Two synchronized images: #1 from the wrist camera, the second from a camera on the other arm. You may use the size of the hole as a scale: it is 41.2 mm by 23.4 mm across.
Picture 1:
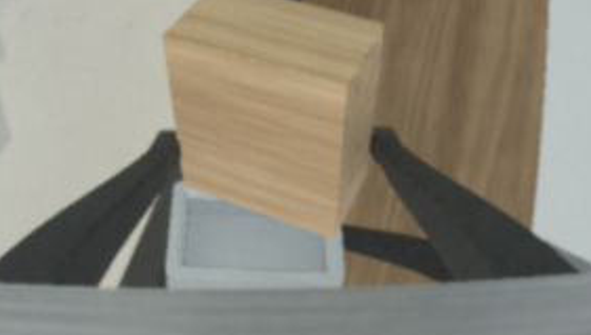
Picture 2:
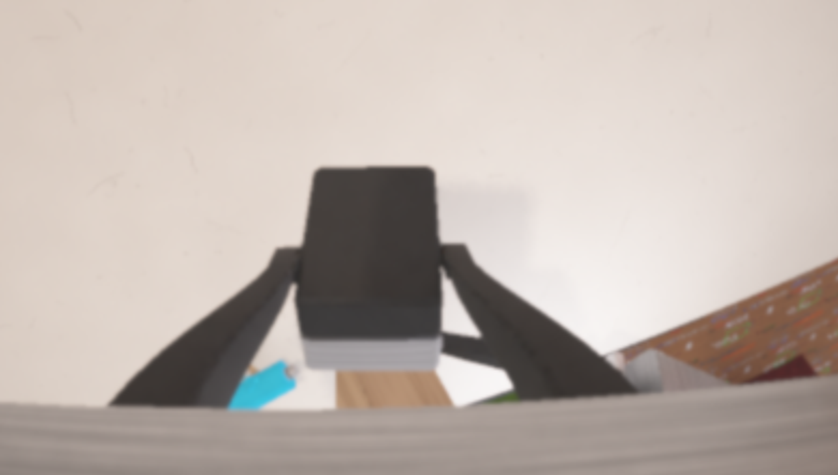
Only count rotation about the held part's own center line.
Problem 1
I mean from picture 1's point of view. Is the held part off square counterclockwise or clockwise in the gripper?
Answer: Clockwise
